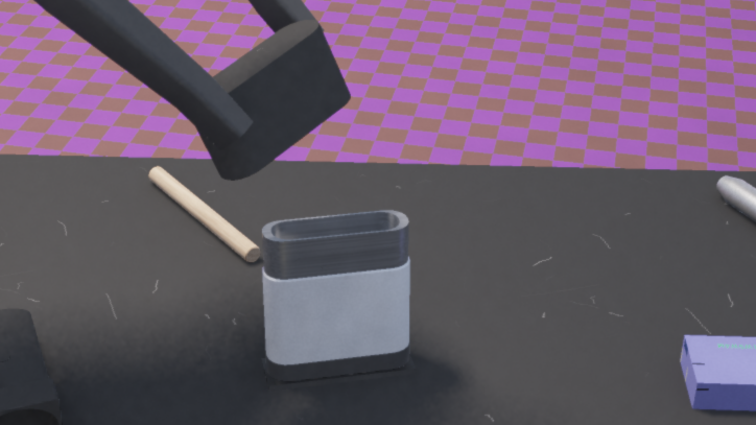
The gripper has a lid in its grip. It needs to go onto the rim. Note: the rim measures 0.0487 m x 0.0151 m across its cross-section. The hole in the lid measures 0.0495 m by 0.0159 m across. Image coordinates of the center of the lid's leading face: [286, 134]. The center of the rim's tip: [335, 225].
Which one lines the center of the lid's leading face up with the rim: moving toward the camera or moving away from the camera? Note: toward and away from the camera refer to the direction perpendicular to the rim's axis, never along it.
Away
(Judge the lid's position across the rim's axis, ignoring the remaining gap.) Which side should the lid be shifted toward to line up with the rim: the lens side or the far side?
the far side
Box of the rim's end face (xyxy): [262, 210, 408, 241]
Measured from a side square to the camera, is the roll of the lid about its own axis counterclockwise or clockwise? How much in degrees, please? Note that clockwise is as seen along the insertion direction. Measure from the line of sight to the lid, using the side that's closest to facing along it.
Counterclockwise, 28°
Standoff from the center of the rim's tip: 33.6 mm
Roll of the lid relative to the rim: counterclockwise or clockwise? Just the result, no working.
Counterclockwise
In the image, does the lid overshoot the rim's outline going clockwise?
No.
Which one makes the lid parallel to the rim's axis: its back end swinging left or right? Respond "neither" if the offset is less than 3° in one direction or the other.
Right
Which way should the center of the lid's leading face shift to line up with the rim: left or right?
Right
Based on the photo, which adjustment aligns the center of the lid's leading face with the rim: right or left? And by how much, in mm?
Right, 15.0 mm
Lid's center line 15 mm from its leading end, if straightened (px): [285, 90]
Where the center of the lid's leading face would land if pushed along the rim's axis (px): [290, 229]
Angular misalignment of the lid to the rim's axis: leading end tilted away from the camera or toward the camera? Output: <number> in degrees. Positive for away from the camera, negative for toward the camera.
1
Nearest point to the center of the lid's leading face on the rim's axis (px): [334, 131]
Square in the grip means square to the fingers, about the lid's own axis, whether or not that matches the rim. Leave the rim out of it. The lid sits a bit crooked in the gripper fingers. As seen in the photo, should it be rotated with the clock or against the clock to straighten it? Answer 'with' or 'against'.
against
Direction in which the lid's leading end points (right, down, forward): [0.37, 0.81, 0.45]
